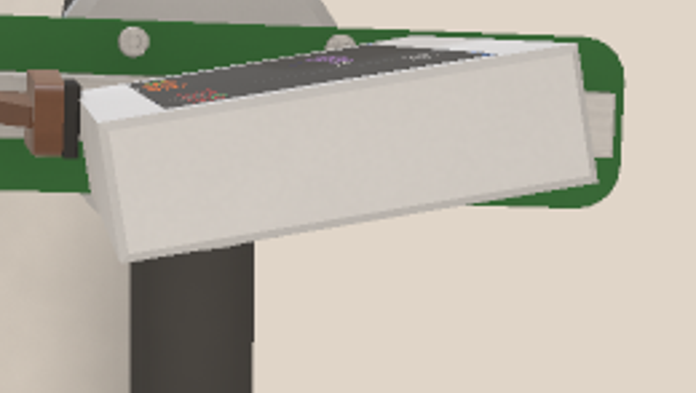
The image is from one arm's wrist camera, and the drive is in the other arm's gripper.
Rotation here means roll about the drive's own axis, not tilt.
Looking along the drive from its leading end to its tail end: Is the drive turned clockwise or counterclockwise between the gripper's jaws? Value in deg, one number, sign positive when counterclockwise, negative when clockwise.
11

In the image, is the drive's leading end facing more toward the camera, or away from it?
toward
